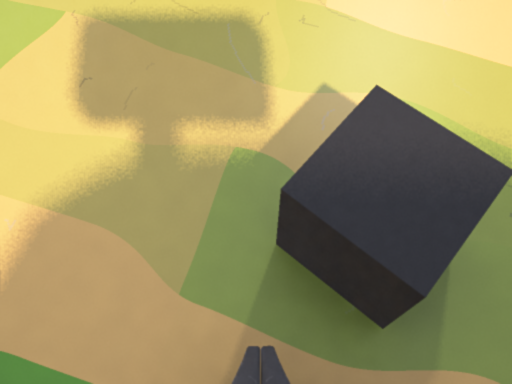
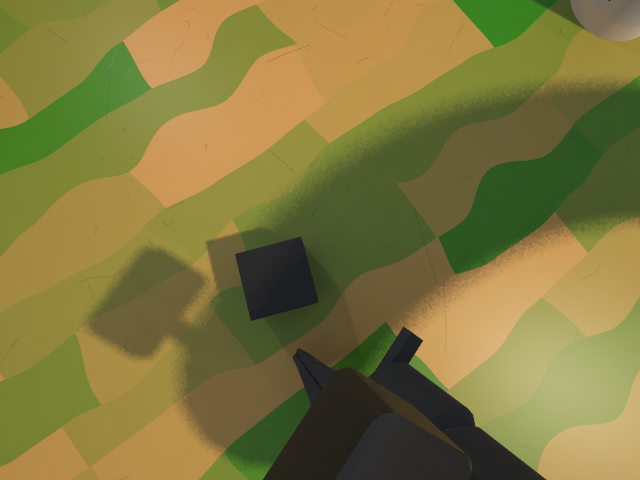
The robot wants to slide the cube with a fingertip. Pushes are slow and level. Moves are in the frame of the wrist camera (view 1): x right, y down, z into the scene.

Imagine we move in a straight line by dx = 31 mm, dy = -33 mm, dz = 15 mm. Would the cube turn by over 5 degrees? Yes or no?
No

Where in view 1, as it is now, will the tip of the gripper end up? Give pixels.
(367, 232)

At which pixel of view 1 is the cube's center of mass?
(379, 212)

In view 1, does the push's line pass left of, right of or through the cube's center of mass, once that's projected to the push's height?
Through it
